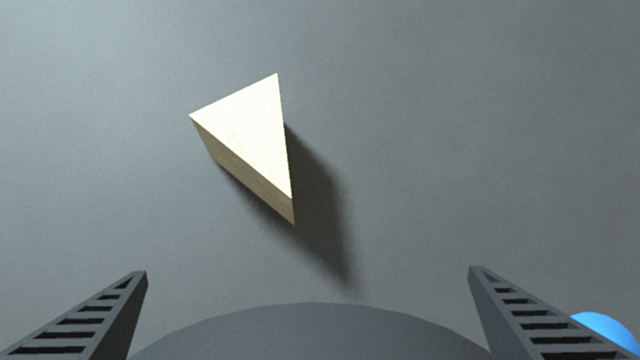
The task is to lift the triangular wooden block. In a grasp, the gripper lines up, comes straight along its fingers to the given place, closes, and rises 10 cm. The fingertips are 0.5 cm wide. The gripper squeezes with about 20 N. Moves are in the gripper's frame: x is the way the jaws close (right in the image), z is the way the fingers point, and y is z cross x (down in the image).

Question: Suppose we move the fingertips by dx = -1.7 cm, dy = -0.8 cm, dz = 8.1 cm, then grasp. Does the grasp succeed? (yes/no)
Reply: yes
